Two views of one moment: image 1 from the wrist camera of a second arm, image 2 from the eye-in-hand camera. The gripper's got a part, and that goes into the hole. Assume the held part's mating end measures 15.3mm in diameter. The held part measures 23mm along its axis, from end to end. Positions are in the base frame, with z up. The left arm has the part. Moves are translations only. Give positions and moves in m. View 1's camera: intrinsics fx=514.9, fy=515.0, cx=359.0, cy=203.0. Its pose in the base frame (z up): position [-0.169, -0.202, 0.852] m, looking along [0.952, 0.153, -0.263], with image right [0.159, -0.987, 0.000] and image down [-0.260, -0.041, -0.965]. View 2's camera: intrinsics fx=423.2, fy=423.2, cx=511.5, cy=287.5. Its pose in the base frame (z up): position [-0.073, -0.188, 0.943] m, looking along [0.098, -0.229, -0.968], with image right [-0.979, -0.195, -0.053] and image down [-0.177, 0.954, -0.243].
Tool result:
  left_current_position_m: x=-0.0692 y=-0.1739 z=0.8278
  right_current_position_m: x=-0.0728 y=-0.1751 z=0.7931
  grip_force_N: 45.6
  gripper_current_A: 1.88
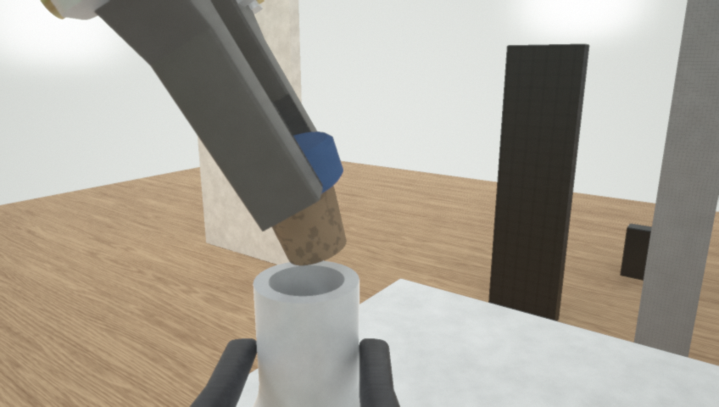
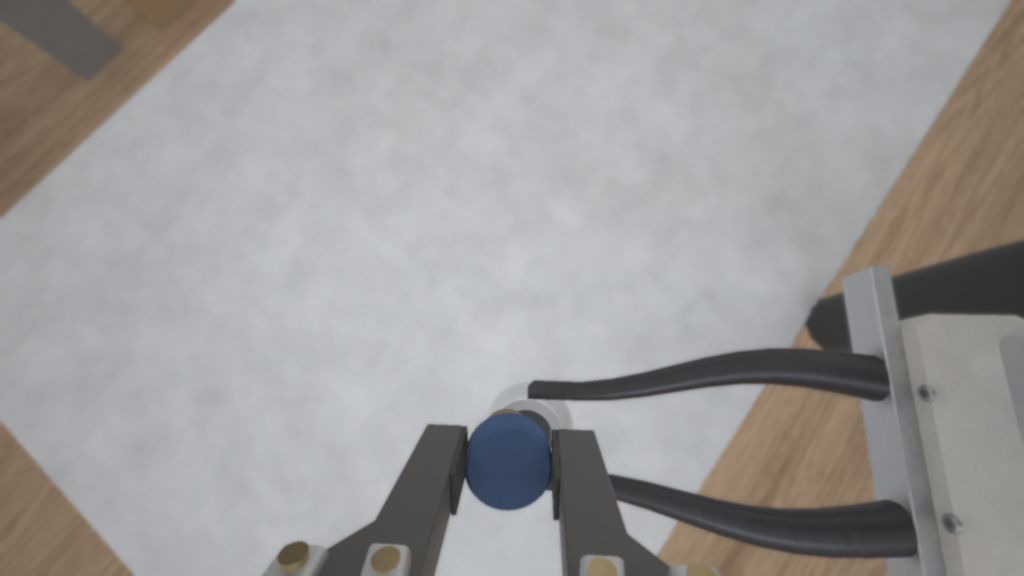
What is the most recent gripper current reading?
1.88 A
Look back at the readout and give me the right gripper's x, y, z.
x=-0.0728 y=-0.1751 z=0.7931
